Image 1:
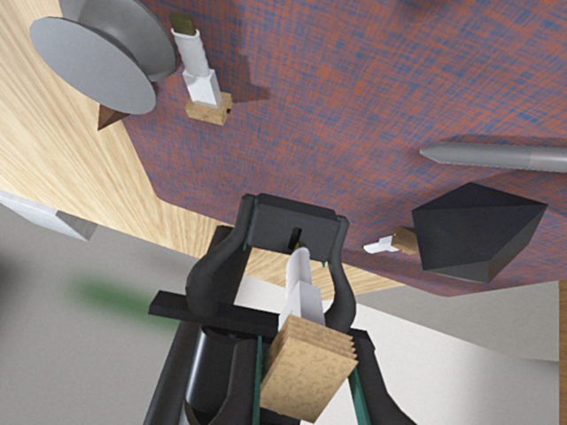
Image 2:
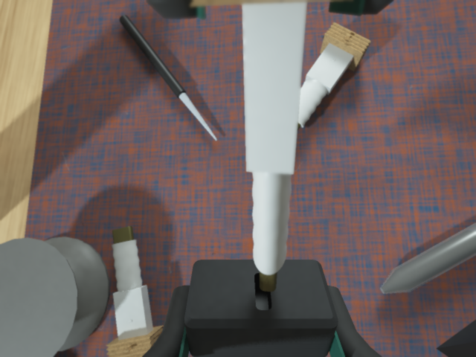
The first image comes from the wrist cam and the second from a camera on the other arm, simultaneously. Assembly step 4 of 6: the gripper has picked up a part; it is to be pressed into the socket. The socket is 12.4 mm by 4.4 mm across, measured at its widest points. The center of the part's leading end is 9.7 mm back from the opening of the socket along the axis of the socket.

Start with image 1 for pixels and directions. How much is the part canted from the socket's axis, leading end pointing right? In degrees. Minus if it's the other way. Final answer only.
2
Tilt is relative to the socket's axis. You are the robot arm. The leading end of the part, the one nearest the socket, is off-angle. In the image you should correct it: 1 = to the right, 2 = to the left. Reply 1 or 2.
2
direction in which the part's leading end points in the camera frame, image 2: [0.04, 0.84, 0.54]
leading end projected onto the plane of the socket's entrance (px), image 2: (267, 295)
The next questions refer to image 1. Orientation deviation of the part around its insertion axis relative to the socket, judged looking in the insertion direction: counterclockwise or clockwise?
clockwise
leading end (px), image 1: (297, 252)
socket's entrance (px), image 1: (294, 238)
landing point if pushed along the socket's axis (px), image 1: (296, 242)
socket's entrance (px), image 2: (262, 290)
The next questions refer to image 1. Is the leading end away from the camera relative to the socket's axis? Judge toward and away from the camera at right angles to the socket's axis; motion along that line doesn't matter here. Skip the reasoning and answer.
yes
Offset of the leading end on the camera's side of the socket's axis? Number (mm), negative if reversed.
-2
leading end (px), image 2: (269, 272)
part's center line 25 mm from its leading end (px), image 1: (298, 284)
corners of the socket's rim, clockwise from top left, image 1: (293, 226), (302, 228), (295, 250), (287, 248)
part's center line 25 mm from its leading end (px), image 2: (271, 196)
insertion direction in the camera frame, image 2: [0.00, 0.84, 0.54]
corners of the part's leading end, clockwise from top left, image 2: (263, 255), (277, 257), (275, 292), (259, 290)
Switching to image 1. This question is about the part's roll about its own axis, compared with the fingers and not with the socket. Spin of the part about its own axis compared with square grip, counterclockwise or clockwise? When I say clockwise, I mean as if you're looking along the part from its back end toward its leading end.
clockwise
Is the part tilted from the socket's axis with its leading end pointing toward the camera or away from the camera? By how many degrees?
1° away
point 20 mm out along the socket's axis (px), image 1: (297, 260)
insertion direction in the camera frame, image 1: [-0.02, -0.39, 0.92]
